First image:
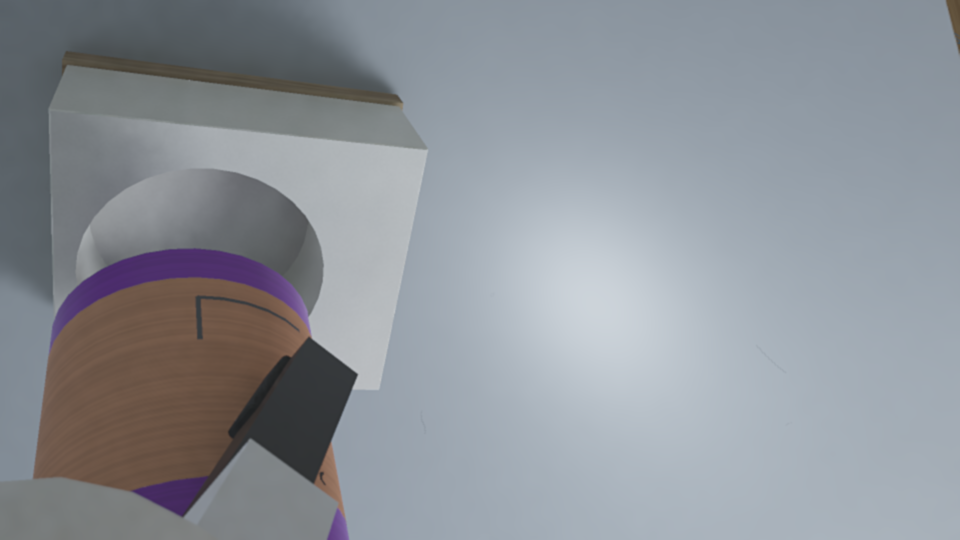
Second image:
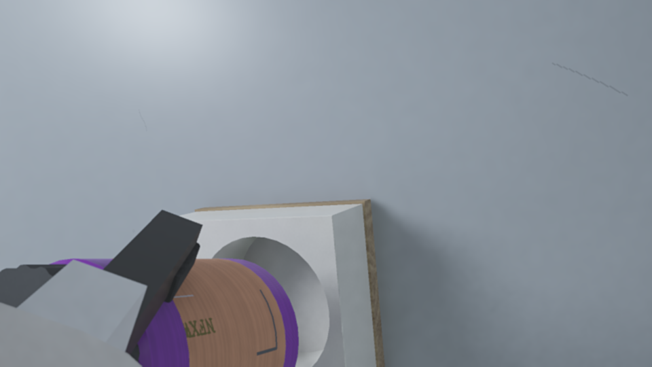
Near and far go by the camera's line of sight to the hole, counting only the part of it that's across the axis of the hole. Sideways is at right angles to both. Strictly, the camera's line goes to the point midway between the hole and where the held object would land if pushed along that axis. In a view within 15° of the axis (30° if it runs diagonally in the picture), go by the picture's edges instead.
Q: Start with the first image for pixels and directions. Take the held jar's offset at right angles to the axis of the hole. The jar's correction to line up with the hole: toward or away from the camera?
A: Away

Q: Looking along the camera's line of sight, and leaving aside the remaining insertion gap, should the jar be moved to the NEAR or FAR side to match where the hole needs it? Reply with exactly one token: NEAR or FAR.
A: FAR

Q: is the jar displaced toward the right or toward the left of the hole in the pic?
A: toward the left

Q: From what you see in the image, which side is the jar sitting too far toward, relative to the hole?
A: The left

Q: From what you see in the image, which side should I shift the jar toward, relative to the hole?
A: The right

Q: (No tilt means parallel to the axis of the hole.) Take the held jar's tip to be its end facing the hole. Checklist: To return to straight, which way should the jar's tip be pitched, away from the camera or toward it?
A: The tip should be pitched 13° away from the camera.
